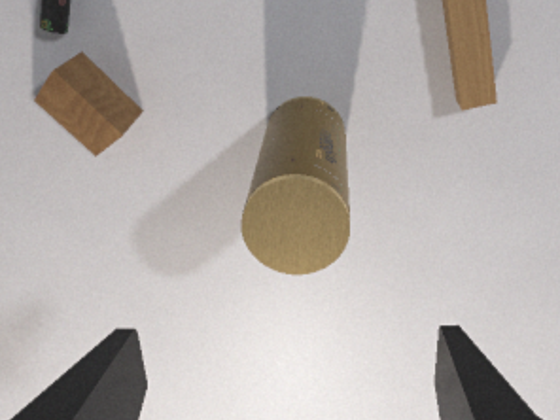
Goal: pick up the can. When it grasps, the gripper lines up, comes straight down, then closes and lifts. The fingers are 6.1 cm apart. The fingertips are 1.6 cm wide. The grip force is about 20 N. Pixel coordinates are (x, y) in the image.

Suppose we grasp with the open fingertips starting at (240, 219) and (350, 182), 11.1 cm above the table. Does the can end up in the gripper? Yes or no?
Yes
